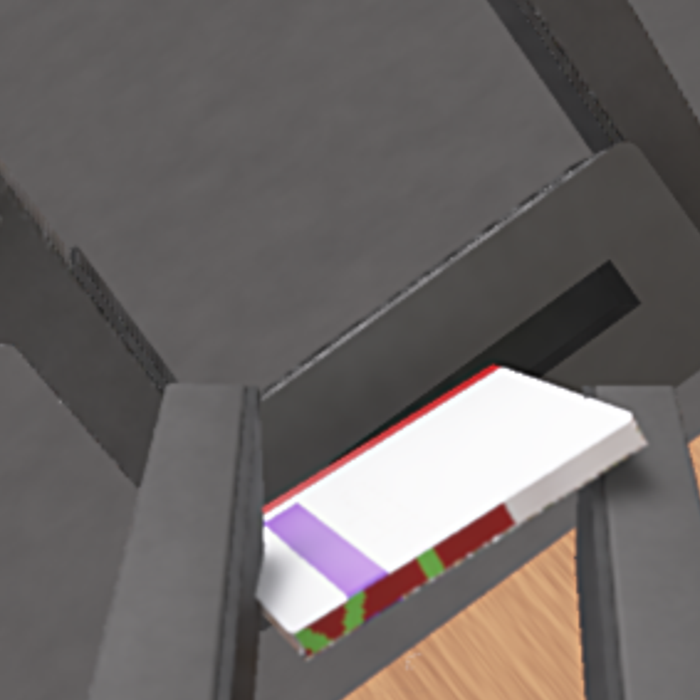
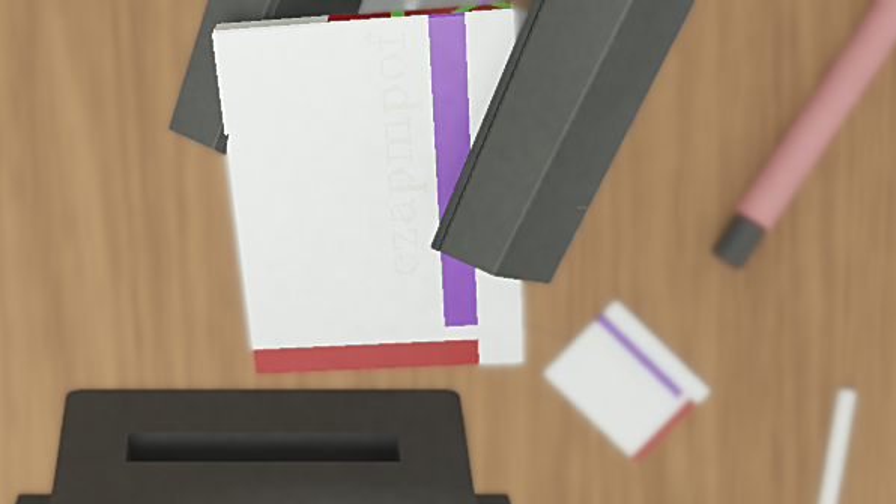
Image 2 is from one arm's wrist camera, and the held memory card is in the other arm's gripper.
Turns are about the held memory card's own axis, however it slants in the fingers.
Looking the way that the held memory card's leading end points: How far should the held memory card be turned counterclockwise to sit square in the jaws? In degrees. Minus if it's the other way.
-30.4

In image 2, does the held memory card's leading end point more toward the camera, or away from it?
away

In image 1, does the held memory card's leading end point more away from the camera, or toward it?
away
